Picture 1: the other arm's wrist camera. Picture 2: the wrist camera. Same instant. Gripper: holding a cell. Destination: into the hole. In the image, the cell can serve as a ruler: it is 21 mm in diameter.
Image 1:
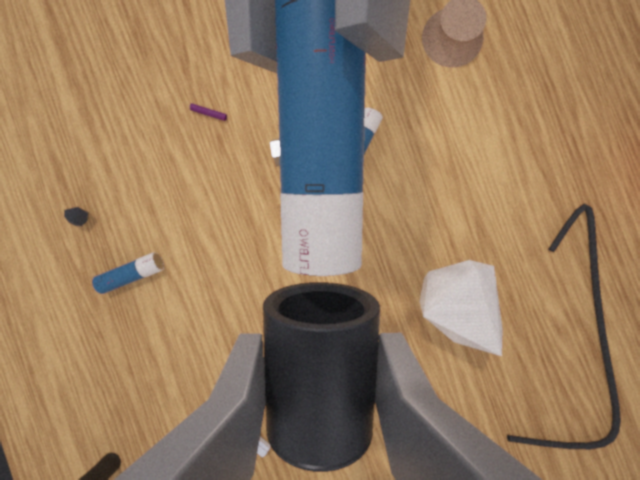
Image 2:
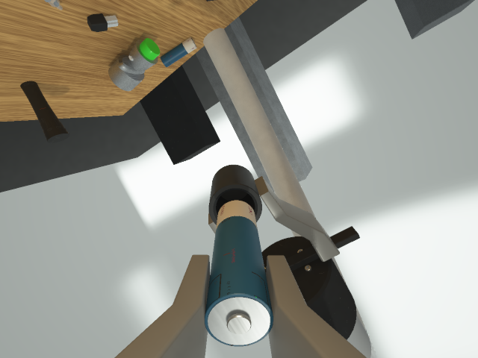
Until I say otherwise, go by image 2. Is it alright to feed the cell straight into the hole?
Yes. It's lined up and straight, so guide it straight in.

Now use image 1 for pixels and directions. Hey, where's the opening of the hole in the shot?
[321, 301]

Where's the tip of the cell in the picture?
[321, 265]

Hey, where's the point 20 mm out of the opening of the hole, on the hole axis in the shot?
[322, 230]

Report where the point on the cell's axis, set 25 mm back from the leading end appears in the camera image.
[321, 169]

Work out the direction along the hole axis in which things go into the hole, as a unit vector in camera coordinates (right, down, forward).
[-0.01, 0.97, 0.25]

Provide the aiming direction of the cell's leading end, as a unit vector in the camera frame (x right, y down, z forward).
[0.01, 0.98, 0.21]

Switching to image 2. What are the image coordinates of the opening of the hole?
[235, 208]

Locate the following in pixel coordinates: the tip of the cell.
[236, 217]

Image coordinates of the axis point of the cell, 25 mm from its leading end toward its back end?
[236, 241]

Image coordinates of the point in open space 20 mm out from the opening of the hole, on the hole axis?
[237, 225]

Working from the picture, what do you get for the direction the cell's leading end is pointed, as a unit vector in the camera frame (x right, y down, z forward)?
[0.00, -0.33, 0.94]

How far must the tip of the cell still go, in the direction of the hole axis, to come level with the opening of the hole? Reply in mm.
10.5 mm

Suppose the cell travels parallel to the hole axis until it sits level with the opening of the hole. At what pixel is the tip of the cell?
[235, 209]

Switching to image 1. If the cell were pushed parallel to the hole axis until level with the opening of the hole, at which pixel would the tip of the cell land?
[321, 301]
